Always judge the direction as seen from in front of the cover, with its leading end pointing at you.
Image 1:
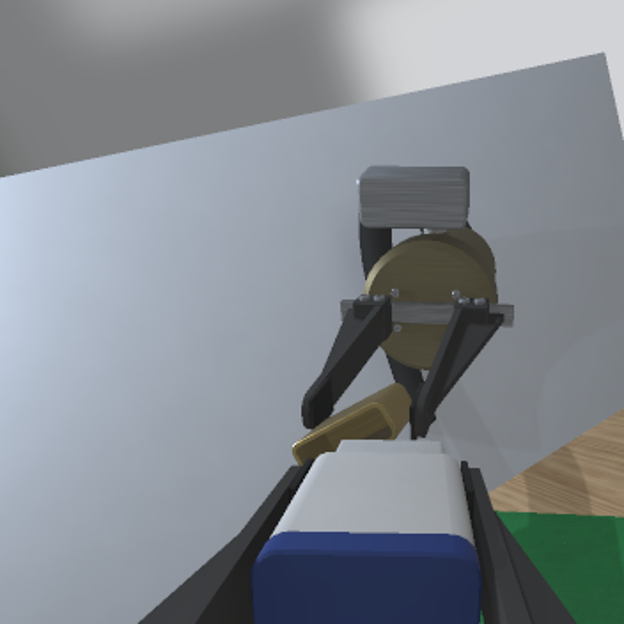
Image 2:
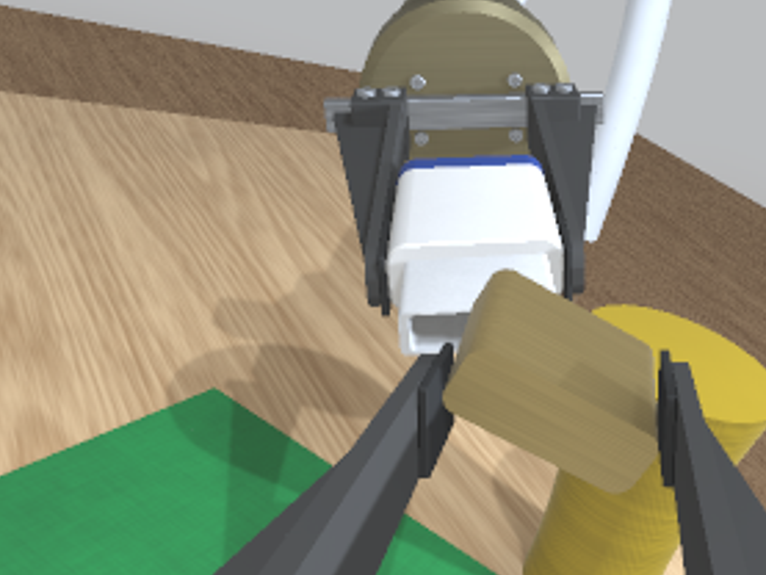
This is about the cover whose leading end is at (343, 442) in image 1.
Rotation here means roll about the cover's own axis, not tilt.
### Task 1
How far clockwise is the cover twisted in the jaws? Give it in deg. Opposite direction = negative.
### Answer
-31
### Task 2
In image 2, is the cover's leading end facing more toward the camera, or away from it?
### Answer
Away
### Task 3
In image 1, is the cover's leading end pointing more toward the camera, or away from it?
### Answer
Toward
